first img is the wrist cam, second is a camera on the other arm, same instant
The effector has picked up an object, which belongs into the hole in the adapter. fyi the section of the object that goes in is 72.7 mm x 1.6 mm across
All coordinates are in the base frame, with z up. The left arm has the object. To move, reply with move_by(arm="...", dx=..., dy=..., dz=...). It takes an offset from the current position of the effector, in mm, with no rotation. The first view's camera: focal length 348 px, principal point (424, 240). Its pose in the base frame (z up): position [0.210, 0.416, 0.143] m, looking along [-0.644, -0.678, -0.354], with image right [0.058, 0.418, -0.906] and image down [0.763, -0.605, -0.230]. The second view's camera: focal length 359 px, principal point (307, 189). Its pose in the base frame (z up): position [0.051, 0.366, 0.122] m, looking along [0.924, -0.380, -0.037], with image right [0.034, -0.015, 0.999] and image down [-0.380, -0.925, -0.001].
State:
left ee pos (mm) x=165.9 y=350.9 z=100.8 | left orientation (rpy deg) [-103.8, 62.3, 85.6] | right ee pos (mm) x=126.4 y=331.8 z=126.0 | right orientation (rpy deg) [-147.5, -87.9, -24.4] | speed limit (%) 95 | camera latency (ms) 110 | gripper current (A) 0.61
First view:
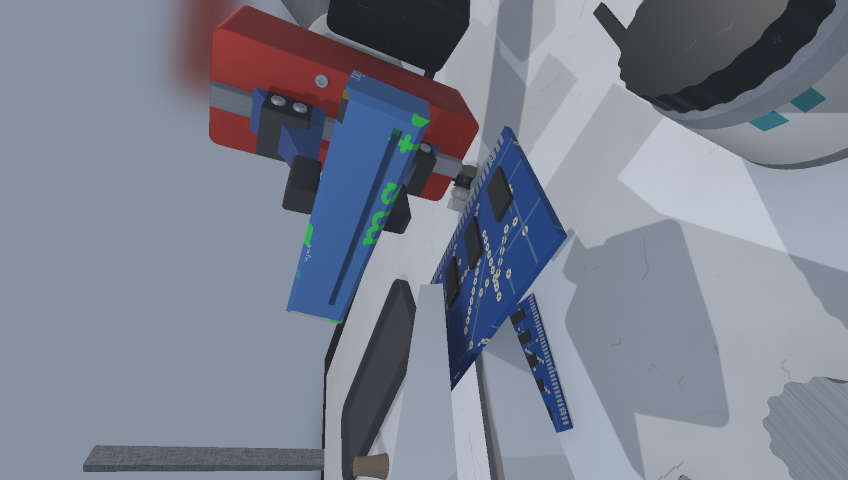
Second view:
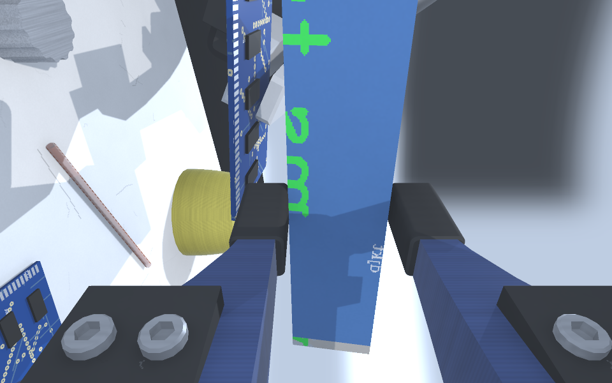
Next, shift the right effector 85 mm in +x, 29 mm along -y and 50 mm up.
move_by(arm="right", dx=85.0, dy=-29.0, dz=50.0)
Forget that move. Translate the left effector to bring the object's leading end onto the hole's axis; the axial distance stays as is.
move_by(arm="left", dx=-0.9, dy=-14.3, dz=25.2)
